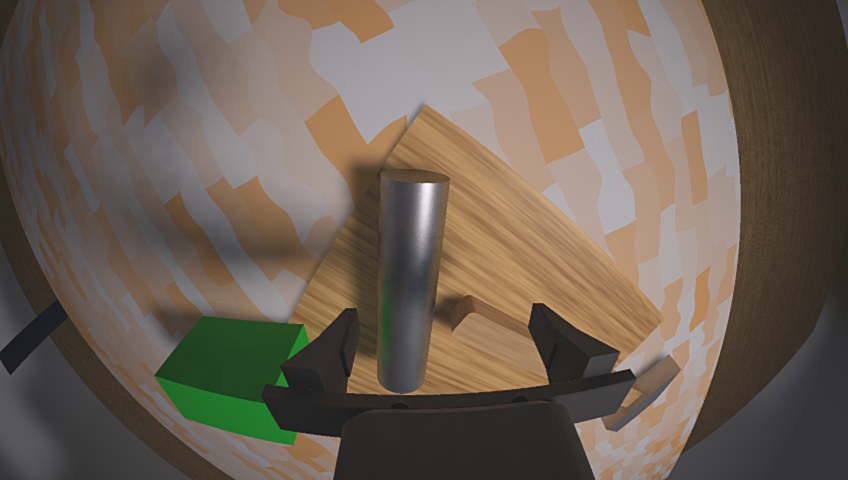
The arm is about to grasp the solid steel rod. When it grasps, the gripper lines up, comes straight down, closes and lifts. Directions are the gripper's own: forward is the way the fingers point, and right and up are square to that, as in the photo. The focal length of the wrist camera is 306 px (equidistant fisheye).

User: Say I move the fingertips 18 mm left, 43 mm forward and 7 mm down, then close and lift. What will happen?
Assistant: It's held firmly, and lifts cleanly.

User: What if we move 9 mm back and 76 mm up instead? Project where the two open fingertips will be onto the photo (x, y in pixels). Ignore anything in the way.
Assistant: (332, 144) and (564, 145)

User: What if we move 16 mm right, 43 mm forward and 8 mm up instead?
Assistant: (398, 260) and (534, 257)
